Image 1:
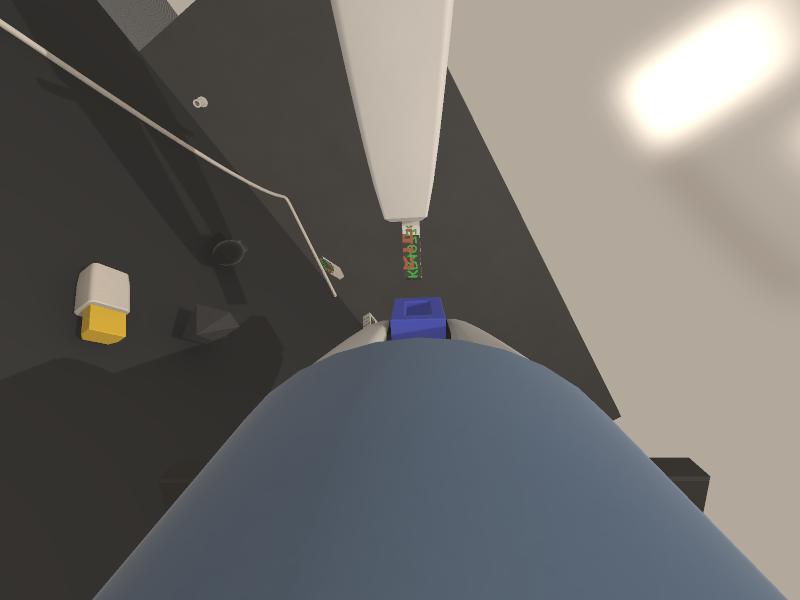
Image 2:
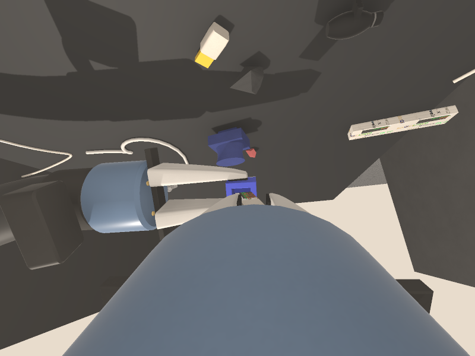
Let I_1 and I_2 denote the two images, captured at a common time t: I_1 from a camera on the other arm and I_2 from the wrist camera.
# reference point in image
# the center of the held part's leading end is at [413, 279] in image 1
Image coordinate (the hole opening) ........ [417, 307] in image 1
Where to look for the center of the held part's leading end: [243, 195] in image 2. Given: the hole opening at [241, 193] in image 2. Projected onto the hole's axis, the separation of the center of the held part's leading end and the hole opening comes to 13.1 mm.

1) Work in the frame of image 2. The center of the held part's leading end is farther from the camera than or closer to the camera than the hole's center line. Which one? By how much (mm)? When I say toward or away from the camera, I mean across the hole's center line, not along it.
closer, 2.1 mm

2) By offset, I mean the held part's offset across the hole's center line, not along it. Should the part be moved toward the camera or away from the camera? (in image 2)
away from the camera

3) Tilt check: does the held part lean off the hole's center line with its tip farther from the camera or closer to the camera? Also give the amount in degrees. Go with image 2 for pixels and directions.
farther, 4°

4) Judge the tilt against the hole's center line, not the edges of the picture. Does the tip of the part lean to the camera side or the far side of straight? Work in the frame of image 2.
It leans to the far side, by 4°.

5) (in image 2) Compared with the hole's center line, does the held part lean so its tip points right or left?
left

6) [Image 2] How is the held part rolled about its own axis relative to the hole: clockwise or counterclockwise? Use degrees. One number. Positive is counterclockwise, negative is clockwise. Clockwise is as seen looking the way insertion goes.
-1
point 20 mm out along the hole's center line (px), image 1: [416, 265]
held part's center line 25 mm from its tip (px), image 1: [411, 225]
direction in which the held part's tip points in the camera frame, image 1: [0.04, 1.00, 0.00]
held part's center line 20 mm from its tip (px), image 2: [248, 202]
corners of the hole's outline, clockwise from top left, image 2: [231, 188], [250, 188], [251, 198], [232, 198]
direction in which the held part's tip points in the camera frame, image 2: [-0.22, -0.19, 0.96]
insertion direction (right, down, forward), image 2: [0.07, -0.22, 0.97]
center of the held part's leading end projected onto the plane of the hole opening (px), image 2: [243, 191]
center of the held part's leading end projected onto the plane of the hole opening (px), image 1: [414, 305]
